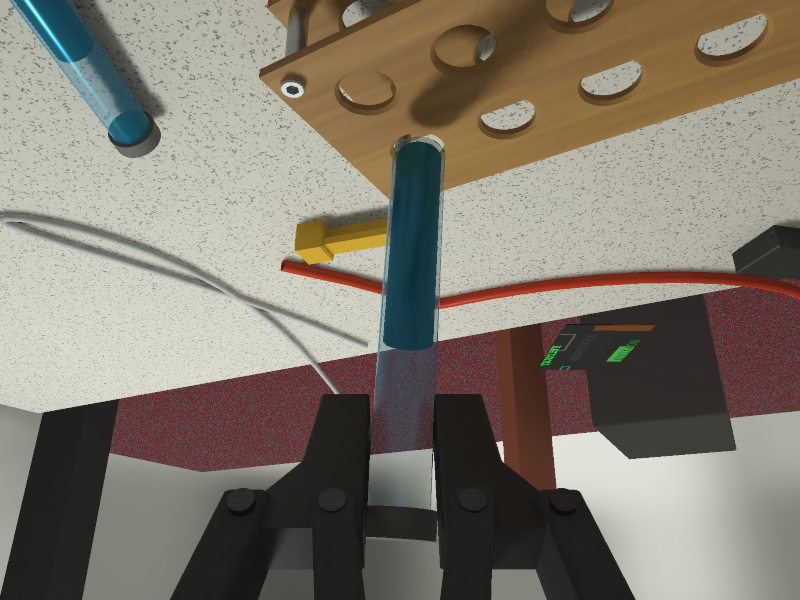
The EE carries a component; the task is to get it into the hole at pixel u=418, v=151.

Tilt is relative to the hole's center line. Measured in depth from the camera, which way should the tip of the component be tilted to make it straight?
Away from the camera
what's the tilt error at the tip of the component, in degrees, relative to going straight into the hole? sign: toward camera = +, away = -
+2°
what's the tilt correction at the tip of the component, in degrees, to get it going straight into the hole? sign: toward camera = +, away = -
-2°
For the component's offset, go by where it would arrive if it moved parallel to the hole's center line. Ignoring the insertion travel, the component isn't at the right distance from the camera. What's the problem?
It's too close to the camera.
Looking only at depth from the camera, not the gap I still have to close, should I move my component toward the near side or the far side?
Toward the far side.
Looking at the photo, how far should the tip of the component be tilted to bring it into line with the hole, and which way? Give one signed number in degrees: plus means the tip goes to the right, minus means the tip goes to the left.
-3°
